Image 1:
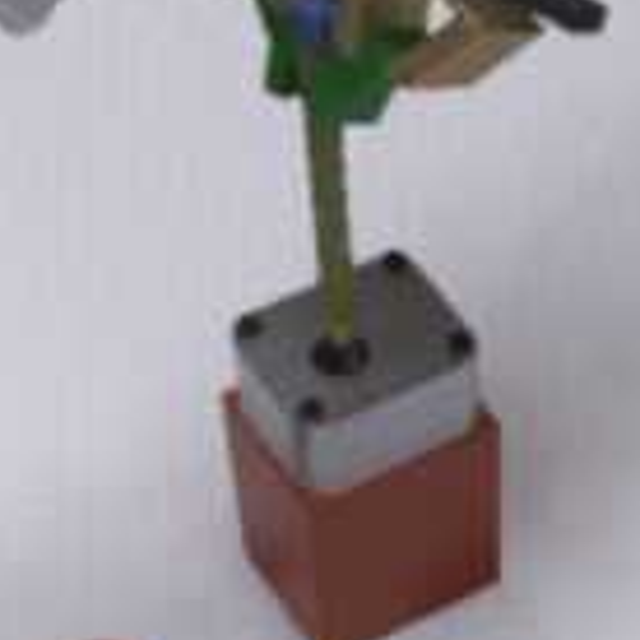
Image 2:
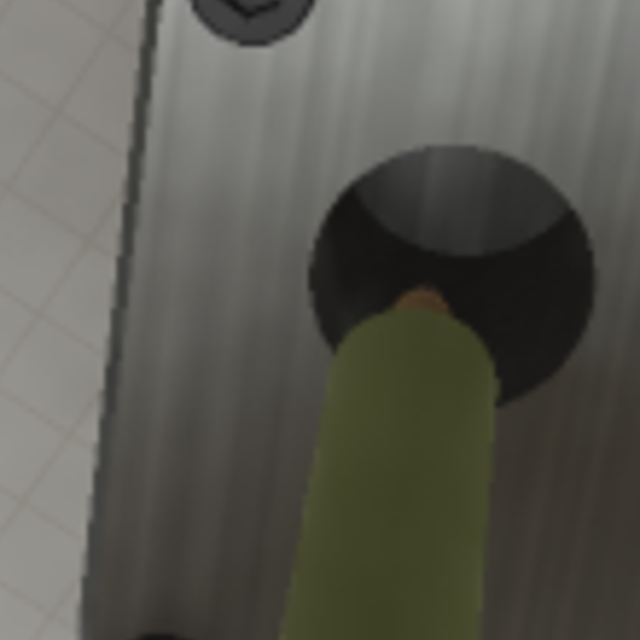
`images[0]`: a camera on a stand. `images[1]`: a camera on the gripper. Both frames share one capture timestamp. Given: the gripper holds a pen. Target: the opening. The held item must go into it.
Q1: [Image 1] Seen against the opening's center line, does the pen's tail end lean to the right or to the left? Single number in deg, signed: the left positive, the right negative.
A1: 0
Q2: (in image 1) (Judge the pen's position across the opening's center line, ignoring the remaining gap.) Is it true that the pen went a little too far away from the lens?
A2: No
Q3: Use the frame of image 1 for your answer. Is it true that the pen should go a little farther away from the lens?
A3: Yes
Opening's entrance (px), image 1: (340, 355)
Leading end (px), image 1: (342, 354)
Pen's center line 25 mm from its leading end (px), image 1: (335, 281)
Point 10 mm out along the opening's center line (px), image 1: (337, 327)
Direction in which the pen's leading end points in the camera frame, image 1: [0.01, 0.51, 0.86]
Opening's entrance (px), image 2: (451, 282)
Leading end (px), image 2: (424, 288)
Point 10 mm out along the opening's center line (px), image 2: (444, 355)
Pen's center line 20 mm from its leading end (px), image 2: (405, 444)
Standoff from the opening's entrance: 1.8 mm
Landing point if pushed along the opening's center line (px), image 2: (426, 275)
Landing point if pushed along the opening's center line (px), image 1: (342, 359)
